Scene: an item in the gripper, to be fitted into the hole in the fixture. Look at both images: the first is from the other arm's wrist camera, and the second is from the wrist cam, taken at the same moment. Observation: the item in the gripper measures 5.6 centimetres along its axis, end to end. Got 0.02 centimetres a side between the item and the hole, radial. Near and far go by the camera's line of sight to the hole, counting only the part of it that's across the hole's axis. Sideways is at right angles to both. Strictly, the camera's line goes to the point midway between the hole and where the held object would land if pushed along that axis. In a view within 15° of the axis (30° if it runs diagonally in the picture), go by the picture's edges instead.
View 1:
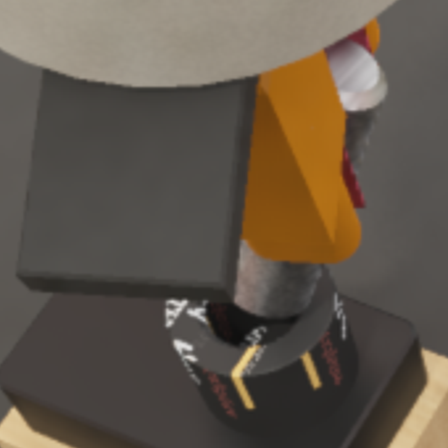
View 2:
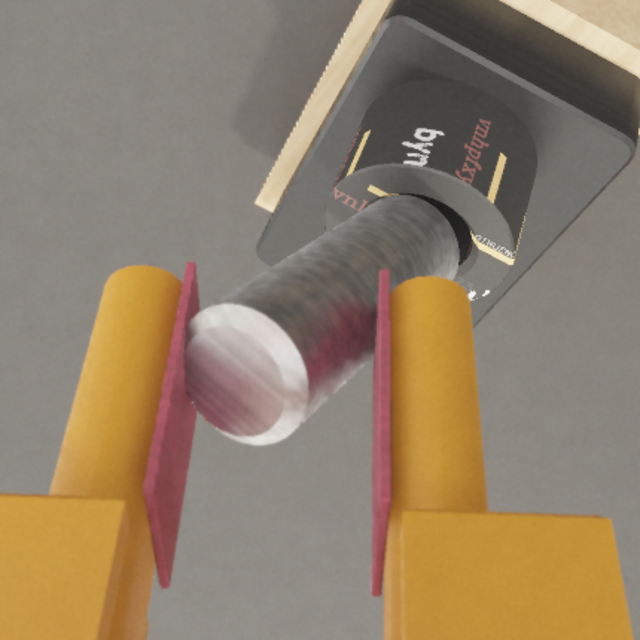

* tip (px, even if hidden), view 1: (262, 288)
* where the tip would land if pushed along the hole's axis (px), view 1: (268, 303)
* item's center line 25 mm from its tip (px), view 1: (293, 194)
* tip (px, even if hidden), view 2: (410, 245)
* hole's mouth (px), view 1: (250, 303)
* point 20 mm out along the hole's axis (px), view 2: (385, 328)
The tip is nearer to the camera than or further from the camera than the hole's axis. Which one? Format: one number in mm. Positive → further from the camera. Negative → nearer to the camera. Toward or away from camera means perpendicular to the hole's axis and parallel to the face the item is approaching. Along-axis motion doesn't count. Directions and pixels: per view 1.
-1.6
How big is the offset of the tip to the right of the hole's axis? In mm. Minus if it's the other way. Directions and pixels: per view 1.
3.2
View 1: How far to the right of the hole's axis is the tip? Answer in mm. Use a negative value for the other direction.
3.2
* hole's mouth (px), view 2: (416, 239)
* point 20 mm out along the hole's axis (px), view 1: (223, 238)
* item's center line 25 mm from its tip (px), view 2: (344, 296)
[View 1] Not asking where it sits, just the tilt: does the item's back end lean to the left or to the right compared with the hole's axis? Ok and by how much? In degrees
right, 28°
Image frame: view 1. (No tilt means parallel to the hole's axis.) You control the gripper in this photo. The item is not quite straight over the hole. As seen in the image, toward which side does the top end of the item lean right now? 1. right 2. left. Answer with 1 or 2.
1
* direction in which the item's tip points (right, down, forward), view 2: [0.44, -0.27, 0.86]
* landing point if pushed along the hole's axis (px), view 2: (417, 225)
